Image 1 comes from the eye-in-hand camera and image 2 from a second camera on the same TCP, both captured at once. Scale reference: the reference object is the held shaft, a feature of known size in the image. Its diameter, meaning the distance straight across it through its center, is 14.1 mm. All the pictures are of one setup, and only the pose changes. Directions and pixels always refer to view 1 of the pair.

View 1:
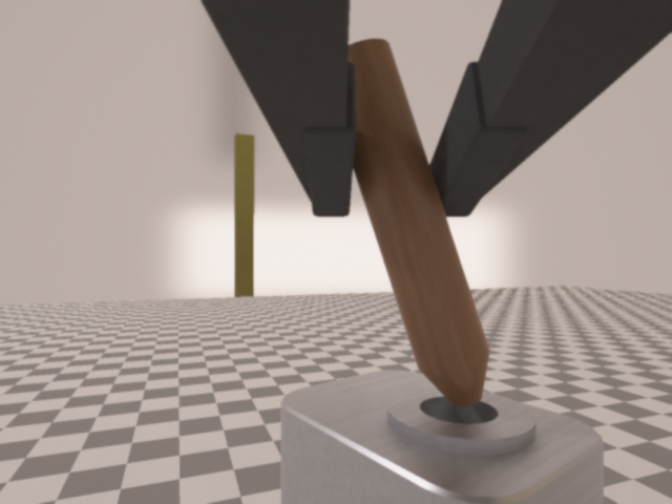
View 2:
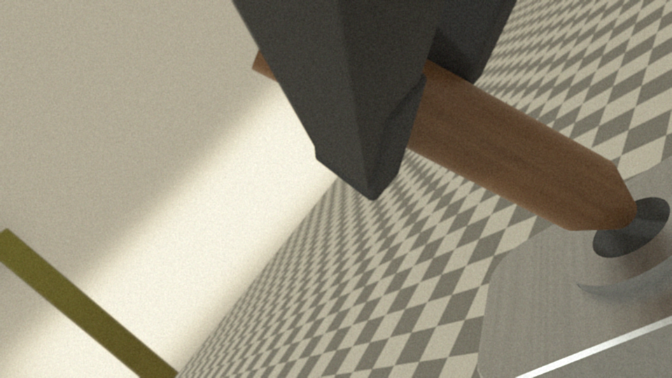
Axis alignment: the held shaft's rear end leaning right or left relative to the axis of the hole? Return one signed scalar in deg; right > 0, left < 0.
-17.3
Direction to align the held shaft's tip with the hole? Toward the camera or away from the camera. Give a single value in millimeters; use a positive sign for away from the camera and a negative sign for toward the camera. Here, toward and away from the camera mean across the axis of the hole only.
-2
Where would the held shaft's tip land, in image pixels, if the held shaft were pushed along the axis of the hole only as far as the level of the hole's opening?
(466, 405)

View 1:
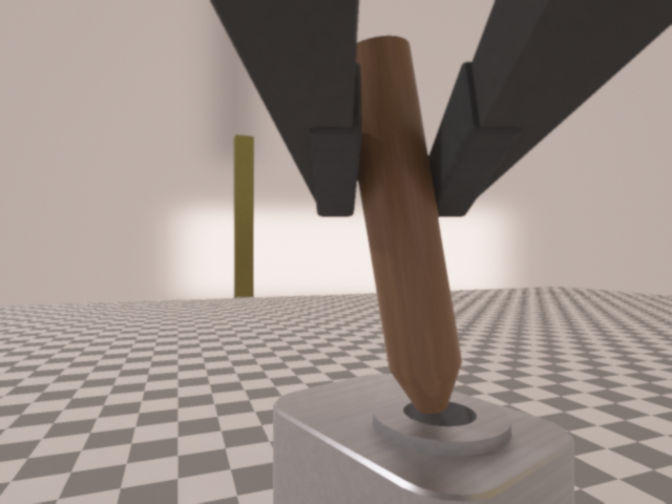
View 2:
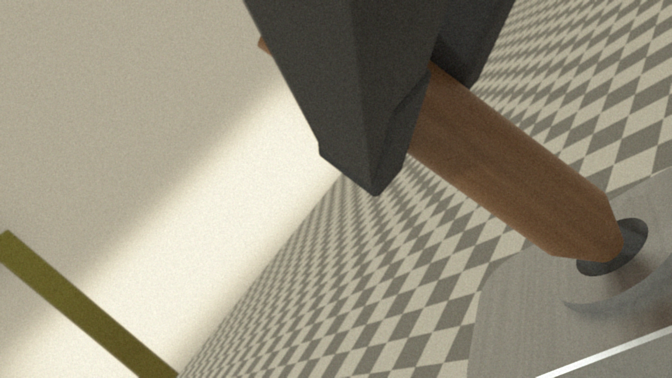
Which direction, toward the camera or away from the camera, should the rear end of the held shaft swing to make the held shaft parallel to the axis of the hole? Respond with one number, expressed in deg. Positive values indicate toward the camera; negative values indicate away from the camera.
-2.3
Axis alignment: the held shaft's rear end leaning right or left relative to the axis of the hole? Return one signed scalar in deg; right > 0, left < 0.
-9.1
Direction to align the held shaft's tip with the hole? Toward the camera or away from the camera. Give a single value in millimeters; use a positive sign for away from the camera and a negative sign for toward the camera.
3
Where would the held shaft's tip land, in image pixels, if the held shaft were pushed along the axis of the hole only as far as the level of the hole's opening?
(432, 416)

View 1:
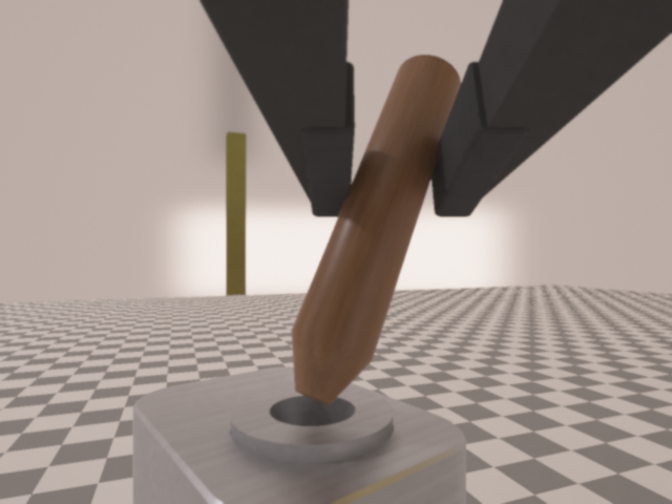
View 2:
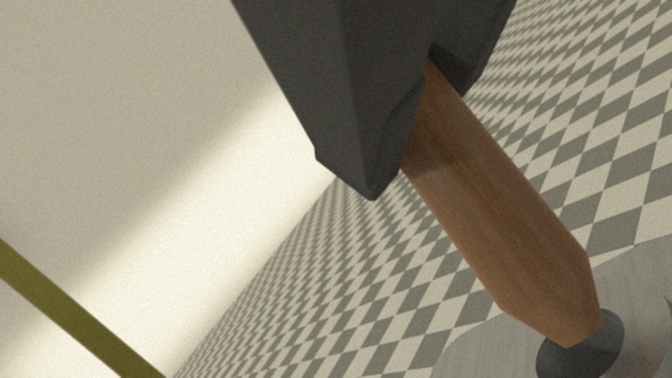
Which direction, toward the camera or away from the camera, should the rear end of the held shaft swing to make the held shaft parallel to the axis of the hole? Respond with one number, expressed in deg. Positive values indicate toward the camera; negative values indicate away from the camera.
22.2
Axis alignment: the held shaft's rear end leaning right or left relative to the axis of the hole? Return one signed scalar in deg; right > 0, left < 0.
21.2
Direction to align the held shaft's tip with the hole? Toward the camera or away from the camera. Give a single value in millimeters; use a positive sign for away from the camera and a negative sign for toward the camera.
4
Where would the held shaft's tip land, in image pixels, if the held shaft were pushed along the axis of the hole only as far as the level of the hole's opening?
(312, 418)
